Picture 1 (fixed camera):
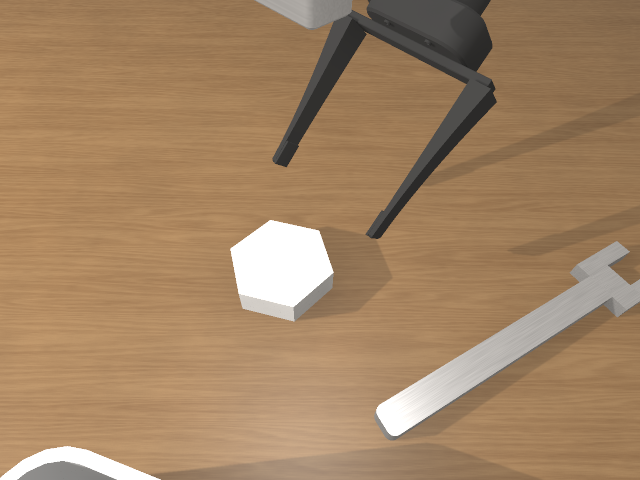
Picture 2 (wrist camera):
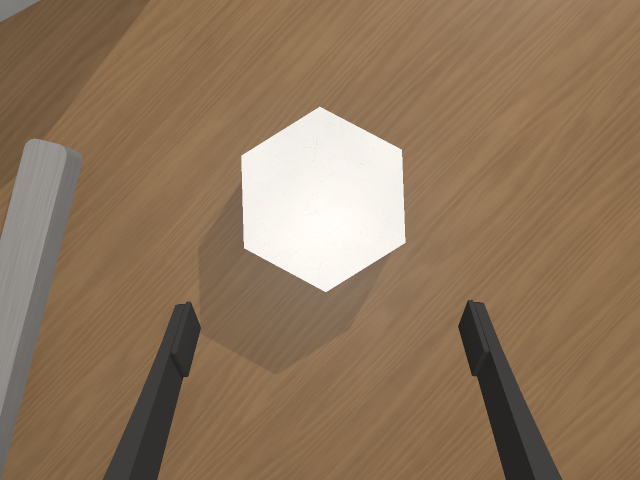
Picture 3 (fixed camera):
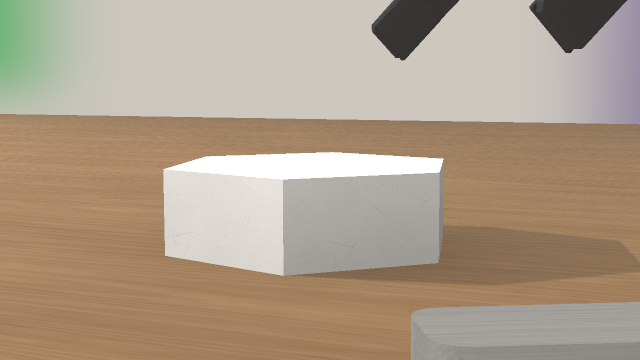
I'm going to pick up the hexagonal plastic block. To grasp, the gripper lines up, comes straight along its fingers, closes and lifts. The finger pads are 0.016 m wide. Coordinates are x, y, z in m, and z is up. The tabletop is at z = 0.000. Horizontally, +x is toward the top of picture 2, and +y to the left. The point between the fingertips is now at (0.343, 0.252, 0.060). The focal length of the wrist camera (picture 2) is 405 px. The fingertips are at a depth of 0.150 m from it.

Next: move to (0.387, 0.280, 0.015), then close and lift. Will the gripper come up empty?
Yes.

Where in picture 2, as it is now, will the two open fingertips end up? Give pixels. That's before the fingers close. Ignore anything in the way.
(170, 208) and (373, 205)
